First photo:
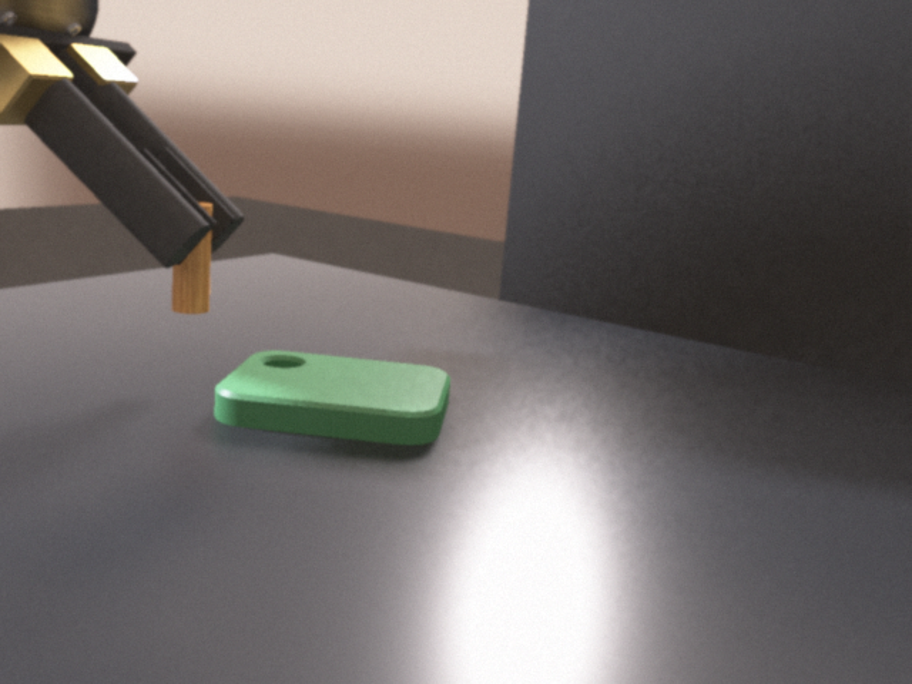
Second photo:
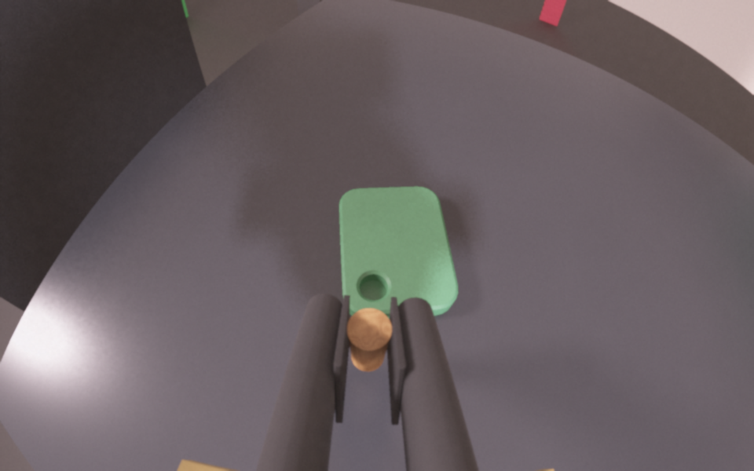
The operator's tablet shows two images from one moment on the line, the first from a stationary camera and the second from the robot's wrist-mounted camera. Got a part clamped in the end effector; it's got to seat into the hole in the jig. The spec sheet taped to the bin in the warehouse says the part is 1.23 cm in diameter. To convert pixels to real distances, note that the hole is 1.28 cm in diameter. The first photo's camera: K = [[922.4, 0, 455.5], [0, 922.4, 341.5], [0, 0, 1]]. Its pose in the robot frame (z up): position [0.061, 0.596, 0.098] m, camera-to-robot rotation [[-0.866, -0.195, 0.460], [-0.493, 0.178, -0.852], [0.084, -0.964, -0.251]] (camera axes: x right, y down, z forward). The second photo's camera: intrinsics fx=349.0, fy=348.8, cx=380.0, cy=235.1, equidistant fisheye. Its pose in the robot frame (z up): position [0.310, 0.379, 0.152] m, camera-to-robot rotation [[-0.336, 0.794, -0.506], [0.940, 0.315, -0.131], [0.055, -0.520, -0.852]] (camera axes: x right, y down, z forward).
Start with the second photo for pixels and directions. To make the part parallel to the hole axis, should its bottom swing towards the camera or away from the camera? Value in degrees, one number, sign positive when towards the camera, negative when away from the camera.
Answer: 0
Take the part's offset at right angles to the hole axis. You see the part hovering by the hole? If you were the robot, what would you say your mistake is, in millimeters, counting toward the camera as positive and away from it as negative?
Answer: +34 mm
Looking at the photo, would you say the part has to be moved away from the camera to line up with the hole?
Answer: Yes
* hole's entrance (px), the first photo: (282, 361)
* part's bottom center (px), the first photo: (190, 310)
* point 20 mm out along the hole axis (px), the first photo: (285, 302)
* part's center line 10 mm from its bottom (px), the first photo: (191, 281)
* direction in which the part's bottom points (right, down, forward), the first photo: [-0.09, 0.97, 0.24]
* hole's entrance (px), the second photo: (373, 285)
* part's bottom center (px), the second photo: (367, 355)
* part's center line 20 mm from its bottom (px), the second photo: (368, 342)
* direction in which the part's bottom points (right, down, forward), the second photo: [-0.05, 0.52, 0.85]
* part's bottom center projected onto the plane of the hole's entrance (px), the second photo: (367, 361)
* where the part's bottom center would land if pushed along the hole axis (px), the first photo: (190, 346)
